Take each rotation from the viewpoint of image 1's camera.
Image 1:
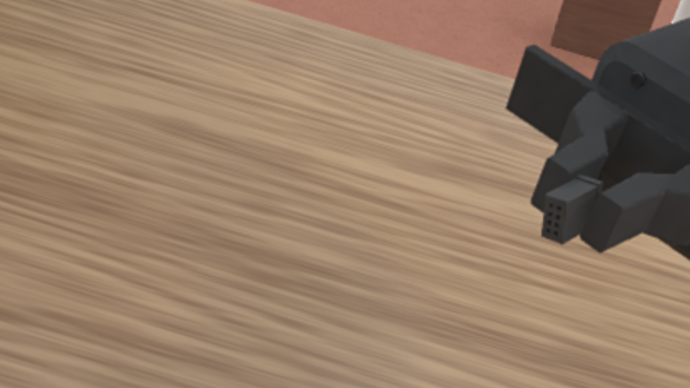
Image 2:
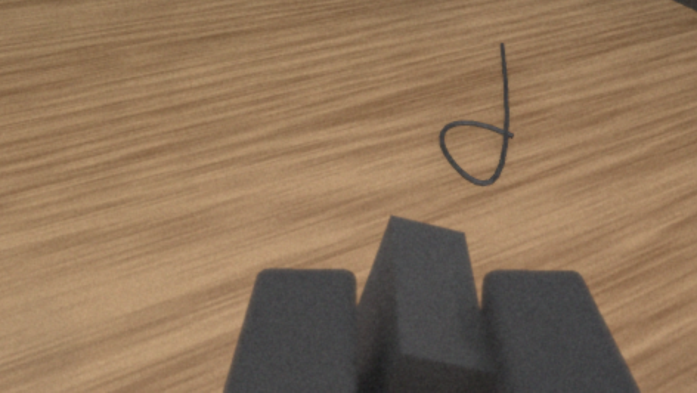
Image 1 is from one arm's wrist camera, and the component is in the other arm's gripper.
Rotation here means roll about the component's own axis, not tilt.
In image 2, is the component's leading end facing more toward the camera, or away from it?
Away
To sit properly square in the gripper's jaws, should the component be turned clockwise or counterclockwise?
Clockwise
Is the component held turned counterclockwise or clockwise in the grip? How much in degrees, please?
16° counterclockwise
